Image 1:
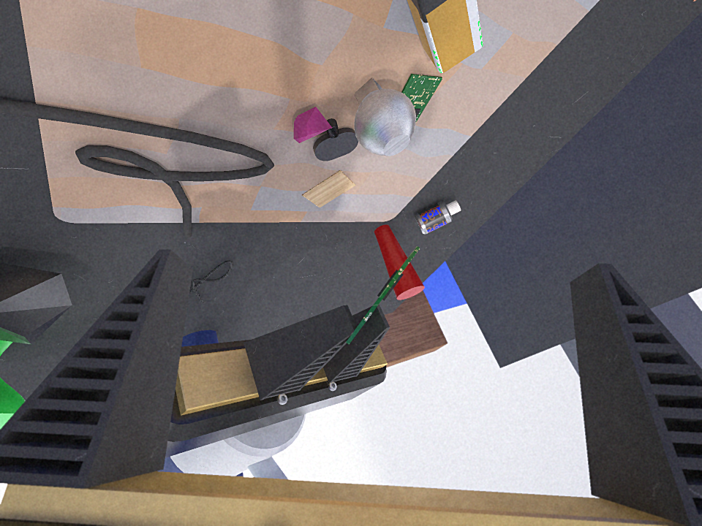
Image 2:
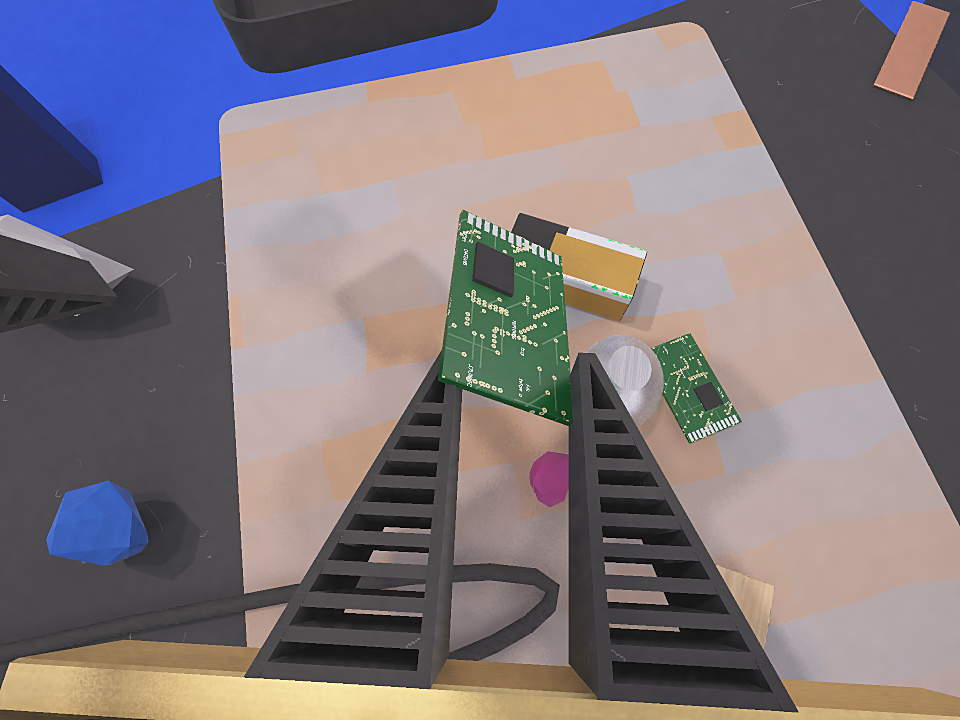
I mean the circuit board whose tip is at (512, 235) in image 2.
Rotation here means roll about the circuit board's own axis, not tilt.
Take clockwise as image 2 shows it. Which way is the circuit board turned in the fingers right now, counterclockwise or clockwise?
Clockwise
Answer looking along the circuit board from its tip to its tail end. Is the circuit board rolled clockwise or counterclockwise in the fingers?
Counterclockwise
